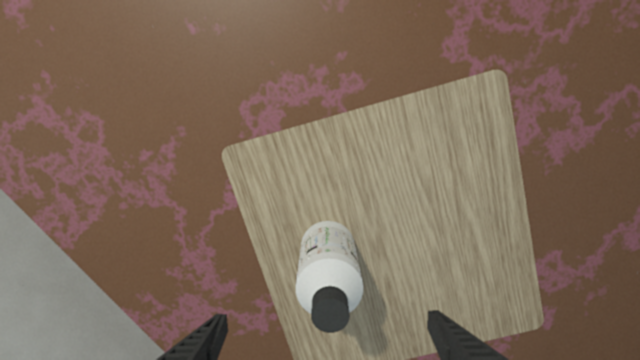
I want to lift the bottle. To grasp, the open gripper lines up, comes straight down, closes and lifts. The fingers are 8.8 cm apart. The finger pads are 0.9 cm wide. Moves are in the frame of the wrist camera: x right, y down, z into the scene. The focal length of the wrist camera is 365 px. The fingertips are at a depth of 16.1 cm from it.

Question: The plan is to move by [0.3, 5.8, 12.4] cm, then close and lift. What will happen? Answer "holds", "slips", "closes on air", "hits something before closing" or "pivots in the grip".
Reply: closes on air

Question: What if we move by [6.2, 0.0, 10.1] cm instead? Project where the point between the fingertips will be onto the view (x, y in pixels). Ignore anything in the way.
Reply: [411, 266]

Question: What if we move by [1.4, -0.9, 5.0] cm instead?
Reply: [349, 271]

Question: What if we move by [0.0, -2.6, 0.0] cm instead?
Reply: [327, 262]

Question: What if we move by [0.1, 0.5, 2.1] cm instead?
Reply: [328, 314]

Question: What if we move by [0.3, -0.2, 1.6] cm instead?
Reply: [332, 304]
